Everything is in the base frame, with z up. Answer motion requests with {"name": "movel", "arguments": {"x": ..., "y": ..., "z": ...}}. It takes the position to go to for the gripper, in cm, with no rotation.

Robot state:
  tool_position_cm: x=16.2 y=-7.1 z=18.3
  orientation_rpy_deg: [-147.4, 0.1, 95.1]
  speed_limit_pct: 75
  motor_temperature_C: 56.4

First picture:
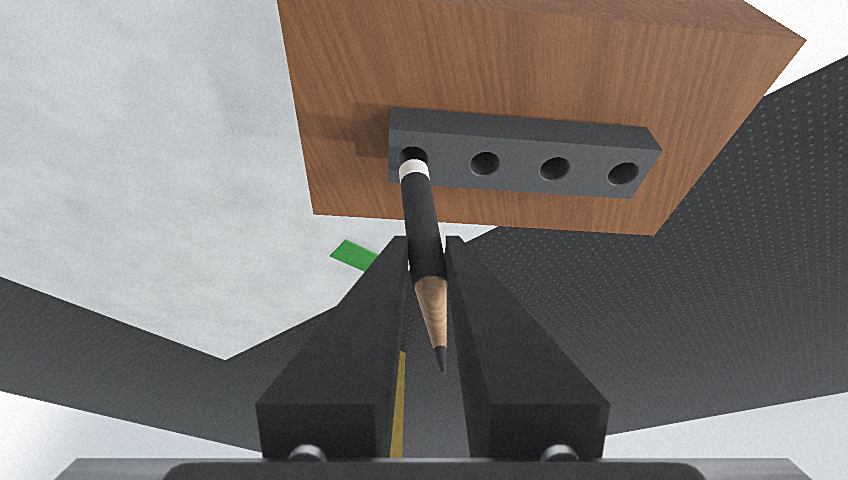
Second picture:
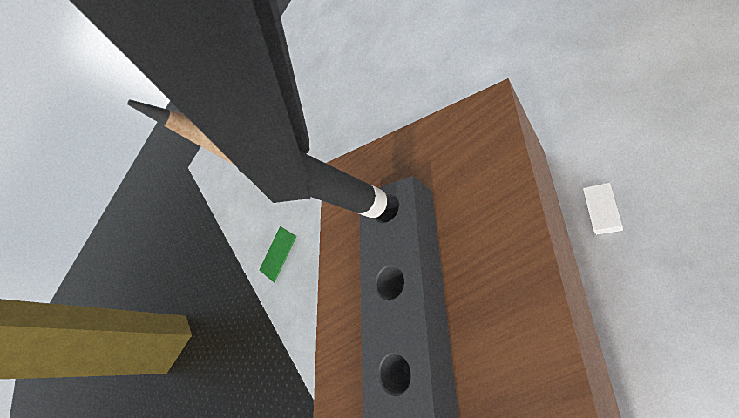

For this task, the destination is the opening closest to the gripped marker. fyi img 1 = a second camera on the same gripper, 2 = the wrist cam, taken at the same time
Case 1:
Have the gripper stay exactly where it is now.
{"name": "movel", "arguments": {"x": 16.2, "y": -7.1, "z": 18.3}}
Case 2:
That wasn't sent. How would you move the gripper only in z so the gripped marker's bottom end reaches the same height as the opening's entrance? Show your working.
Now at x=16.2 y=-7.1 z=18.3
Move by x=0.0 y=0.0 z=-0.9
x: 16.2 + 0.0 = 16.2
y: -7.1 + 0.0 = -7.1
z: 18.3 - 0.9 = 17.4
=> {"name": "movel", "arguments": {"x": 16.2, "y": -7.1, "z": 17.4}}
